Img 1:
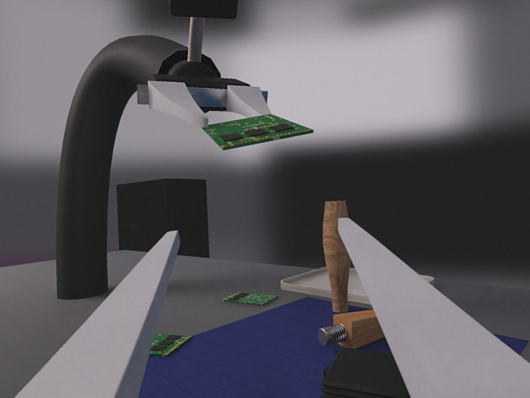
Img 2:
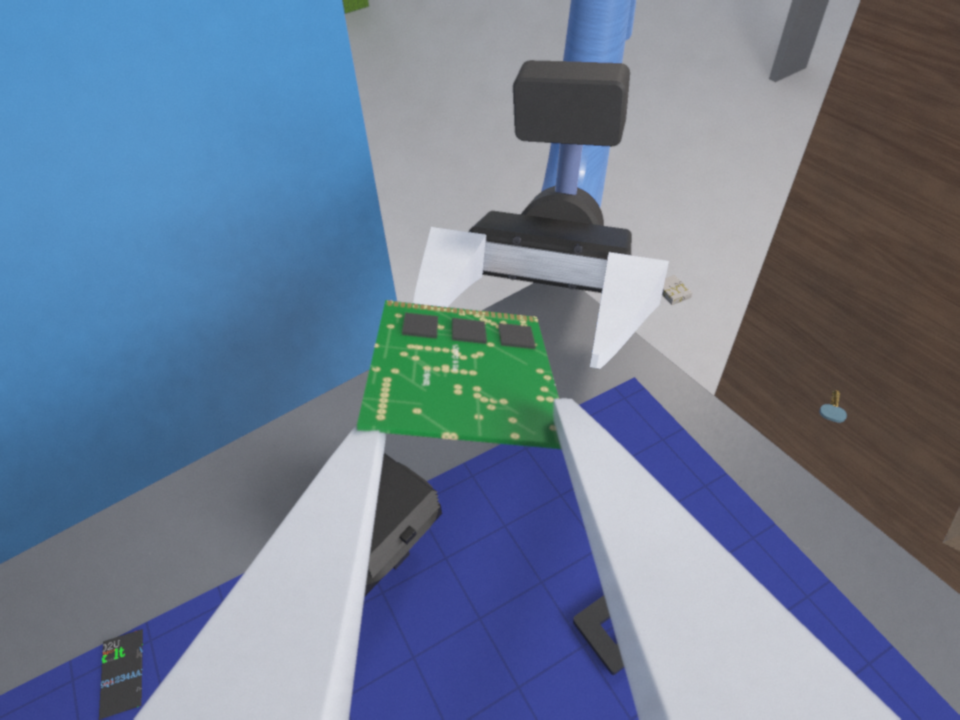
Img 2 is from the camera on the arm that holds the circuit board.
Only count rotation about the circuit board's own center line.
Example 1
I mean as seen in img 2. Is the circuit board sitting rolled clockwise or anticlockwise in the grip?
Clockwise
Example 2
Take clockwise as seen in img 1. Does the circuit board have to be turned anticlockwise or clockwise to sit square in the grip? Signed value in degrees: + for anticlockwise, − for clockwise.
-11
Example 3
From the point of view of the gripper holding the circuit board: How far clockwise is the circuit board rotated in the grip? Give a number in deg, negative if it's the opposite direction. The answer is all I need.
+11
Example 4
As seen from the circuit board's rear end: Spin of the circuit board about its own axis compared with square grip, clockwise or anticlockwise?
Clockwise
